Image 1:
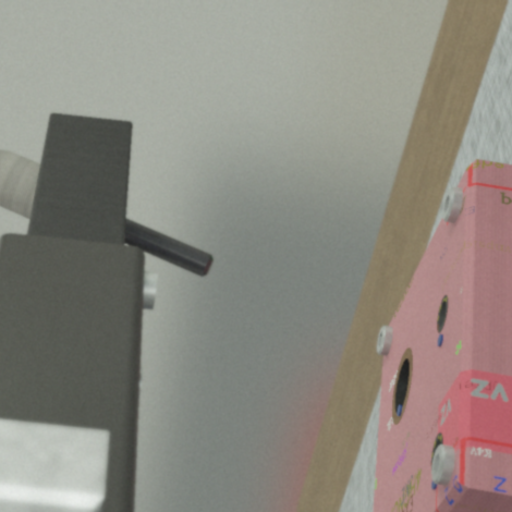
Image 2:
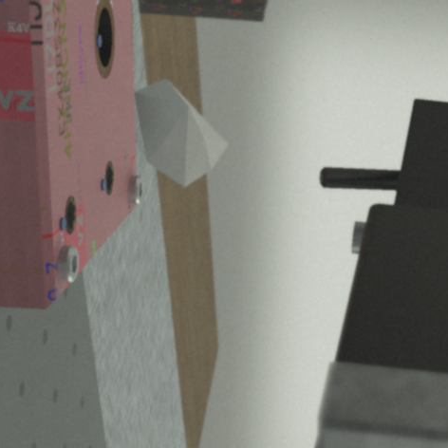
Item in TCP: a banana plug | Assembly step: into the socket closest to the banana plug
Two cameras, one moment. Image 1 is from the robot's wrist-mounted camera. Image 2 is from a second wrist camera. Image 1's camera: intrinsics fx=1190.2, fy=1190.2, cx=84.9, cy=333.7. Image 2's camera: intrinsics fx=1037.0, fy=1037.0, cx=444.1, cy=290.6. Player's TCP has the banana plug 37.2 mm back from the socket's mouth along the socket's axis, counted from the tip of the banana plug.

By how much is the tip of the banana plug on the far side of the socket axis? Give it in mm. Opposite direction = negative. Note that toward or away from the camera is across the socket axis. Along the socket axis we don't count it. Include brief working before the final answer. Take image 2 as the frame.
Image 2: tip at (320, 177), socket at (109, 178)
Image 1: tip at (210, 267), socket at (442, 314)
Let g be the gap along the axis, d the offset away from image 2's camera, and s the offset downward in image 2
s ≈ -2.5 mm
In image 2 it looks 36.6 mm out along the axis: 0.97 g + 0.23 d = 36.6
In image 1 it looks -1.1 mm across the axis (down is positive): -0.94 d - 0.34 s = -1.1
Solving: g = 37.2 mm, d = 2.1 mm
Answer: 2.1
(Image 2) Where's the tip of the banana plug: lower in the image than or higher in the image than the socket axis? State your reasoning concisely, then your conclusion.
Tip at (320, 177), socket at (109, 178)
Gap along the axis ≈ 37.2 mm
Pushed straight in, it lands at (112, 164)
Its miss has a component of 13.9 px up in the image
Scale that way ≈ 5.63 px/mm
Offset = 13.9 / 5.63 = 2.5 mm
Answer: Higher
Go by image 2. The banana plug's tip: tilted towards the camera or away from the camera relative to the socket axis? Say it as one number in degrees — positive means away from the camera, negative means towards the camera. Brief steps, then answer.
If it were straight, the banana plug would be seen about 87° from end-on
It's seen about 102° from end-on
Its rear end leans 102 - 87 = 15° away from the camera, so its tip points towards the camera
Answer: -15
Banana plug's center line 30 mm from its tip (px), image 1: (45, 195)
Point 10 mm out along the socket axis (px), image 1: (379, 303)
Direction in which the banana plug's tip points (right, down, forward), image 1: [0.90, 0.40, -0.16]
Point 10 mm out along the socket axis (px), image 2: (166, 181)
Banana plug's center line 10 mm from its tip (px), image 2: (373, 179)
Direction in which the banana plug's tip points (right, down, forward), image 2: [-0.94, 0.00, -0.33]
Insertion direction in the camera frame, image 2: [-1.00, -0.05, -0.08]
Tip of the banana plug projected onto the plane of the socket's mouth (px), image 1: (439, 306)
